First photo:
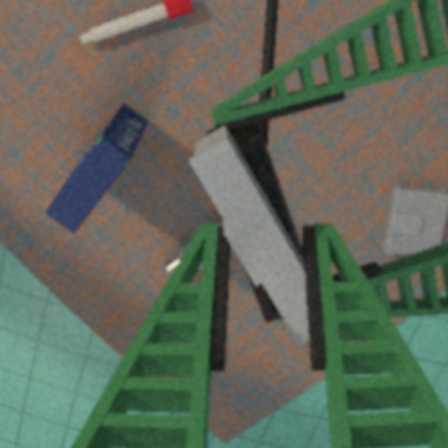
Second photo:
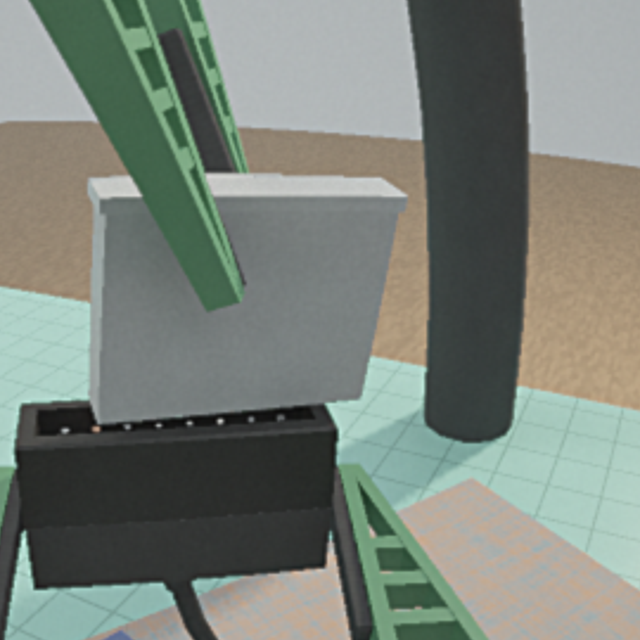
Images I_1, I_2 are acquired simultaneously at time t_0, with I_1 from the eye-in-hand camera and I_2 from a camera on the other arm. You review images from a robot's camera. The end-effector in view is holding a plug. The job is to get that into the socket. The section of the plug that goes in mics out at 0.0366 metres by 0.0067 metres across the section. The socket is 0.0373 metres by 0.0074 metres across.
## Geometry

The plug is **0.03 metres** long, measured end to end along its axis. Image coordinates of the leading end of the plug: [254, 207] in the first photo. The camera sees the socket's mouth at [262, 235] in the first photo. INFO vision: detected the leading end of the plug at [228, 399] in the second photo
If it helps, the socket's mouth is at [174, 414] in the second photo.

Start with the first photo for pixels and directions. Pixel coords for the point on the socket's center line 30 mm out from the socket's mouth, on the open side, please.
[267, 296]
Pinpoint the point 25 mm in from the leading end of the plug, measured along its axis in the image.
[262, 239]
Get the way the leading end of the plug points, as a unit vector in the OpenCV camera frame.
[-0.09, -0.14, 0.99]
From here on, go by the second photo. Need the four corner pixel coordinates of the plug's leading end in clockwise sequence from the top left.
[88, 397], [340, 376], [361, 401], [97, 425]
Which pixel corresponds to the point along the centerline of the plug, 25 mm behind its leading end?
[249, 222]
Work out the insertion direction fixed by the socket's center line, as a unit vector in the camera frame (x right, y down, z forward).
[0.02, 0.89, 0.45]
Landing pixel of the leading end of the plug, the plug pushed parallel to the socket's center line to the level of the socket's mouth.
[228, 413]
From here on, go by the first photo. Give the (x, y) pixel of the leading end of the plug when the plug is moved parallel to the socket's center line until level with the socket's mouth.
[254, 204]
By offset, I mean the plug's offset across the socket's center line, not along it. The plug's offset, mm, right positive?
-1.3 mm
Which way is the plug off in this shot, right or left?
It's off to the left.
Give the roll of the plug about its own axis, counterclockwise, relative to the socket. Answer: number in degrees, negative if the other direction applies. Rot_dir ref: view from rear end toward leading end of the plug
10.3
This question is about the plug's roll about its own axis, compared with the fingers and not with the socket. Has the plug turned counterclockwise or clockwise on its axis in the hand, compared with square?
Counterclockwise
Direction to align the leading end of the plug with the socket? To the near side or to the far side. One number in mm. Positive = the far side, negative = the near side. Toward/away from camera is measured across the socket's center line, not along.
7.2
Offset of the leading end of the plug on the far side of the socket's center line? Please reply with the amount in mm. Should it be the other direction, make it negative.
-7.2
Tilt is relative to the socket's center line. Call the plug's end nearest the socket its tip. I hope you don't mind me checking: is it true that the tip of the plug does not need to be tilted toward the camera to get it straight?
No
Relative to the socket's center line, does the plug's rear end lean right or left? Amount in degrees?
Right, 2.8 degrees
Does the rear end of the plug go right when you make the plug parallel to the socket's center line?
No
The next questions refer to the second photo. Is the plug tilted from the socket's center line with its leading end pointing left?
Yes
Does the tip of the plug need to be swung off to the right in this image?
Yes.
